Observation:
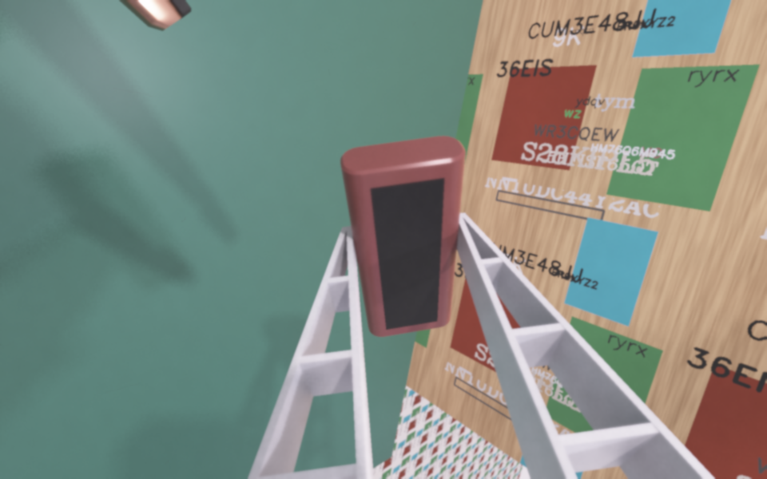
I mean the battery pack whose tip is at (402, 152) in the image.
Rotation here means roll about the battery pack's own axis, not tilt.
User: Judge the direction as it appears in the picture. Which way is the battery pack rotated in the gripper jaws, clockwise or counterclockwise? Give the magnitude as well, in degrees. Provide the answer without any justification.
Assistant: counterclockwise, 2°
